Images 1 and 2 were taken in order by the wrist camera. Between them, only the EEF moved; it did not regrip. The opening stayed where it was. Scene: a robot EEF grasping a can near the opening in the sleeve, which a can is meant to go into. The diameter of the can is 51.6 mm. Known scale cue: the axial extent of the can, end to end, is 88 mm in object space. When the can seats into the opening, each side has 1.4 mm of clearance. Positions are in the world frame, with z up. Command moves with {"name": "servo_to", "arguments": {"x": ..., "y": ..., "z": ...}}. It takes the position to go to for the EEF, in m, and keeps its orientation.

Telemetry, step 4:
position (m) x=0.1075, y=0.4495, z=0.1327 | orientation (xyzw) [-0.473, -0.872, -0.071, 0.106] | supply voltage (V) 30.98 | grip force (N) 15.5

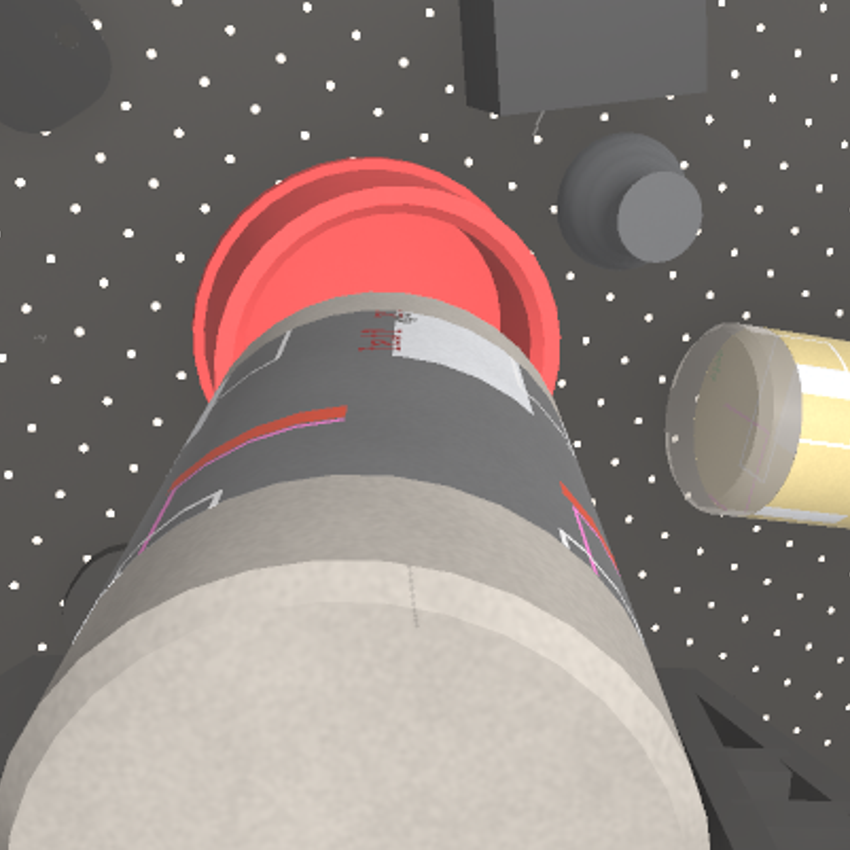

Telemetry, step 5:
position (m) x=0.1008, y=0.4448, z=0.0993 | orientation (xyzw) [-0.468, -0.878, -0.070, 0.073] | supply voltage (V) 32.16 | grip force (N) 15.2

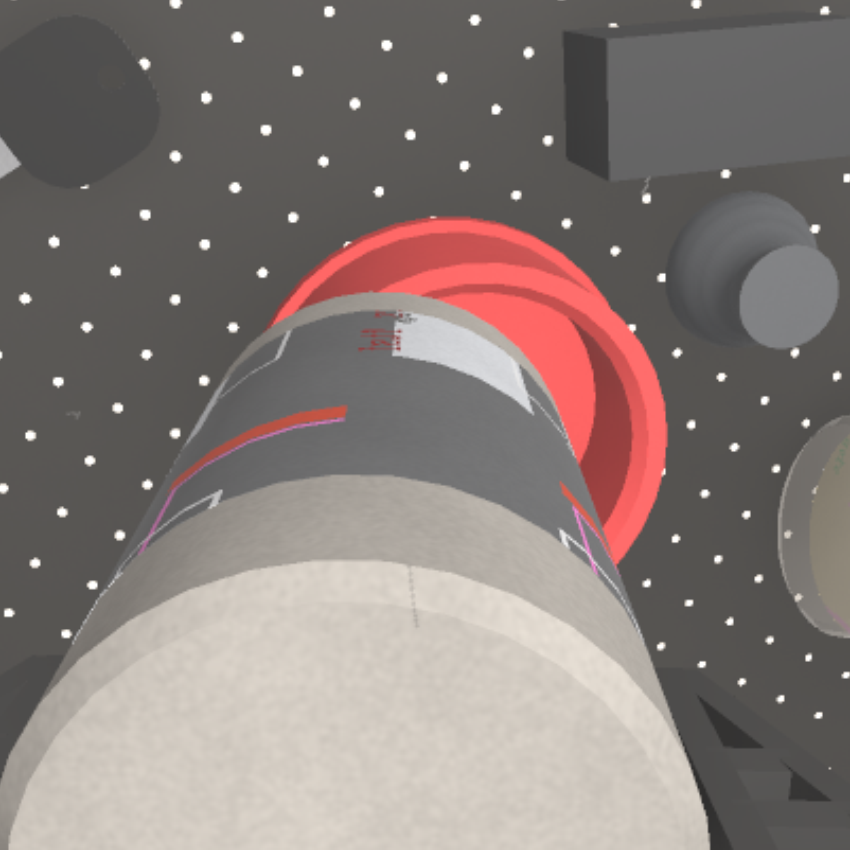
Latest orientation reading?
[-0.468, -0.878, -0.070, 0.073]

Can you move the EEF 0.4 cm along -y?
{"name": "servo_to", "arguments": {"x": 0.1008, "y": 0.4408, "z": 0.0993}}
